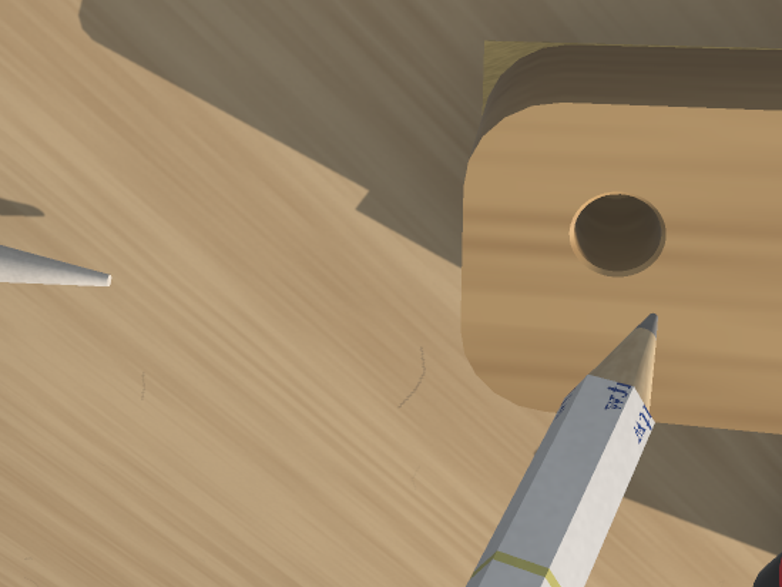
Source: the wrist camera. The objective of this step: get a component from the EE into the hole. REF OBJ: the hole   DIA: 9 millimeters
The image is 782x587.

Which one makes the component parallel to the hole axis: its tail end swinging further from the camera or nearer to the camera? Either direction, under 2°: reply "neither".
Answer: Nearer
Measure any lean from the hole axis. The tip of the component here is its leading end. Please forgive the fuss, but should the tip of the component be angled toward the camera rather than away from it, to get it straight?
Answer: No
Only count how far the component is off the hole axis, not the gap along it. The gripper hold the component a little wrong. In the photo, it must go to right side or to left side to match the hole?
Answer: Left side
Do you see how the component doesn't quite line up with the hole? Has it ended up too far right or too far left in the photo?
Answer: It's ended up too far right.
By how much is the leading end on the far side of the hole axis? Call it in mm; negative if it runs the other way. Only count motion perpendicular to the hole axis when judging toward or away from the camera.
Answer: -3
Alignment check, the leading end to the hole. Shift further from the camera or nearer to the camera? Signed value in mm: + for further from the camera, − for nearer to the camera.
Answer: +3
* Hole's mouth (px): [617, 235]
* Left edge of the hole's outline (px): [573, 236]
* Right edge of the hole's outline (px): [661, 233]
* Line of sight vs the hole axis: 24°
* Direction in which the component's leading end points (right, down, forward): [0.48, -0.54, 0.69]
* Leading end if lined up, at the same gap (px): [618, 349]
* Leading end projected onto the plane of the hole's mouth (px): [646, 206]
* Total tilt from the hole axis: 20°
